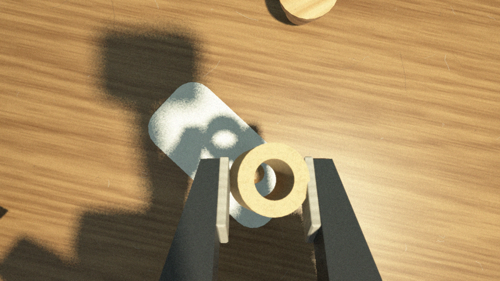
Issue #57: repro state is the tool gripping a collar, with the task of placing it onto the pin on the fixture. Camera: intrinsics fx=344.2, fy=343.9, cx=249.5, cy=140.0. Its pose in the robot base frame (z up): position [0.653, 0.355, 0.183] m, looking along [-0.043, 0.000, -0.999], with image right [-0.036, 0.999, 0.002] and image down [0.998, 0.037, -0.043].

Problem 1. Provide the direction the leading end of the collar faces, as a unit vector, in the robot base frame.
[0.08, -0.19, -0.98]
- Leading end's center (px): [258, 179]
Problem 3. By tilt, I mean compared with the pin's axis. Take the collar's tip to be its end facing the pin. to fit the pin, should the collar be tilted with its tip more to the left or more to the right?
right
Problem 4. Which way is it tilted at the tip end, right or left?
left
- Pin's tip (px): [254, 173]
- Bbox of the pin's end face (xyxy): [247, 167, 260, 179]
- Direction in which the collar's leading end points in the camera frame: [-0.20, 0.11, 0.97]
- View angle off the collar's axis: 13°
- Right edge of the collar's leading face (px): [288, 179]
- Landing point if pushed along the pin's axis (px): [256, 173]
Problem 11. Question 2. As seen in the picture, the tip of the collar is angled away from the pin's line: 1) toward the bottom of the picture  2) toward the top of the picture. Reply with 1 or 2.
1
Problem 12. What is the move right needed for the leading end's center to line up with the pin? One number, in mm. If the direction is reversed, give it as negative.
-1.0
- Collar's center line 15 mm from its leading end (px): [271, 179]
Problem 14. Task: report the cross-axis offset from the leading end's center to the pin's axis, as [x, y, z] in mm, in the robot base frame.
[0.0, -1.0, 0.0]
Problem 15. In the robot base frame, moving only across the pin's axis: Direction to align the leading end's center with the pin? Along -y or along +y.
-y
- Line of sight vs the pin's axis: 3°
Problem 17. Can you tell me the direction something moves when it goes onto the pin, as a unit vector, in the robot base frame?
[0.00, 0.00, -1.00]
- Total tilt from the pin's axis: 12°
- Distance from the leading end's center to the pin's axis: 1.0 mm
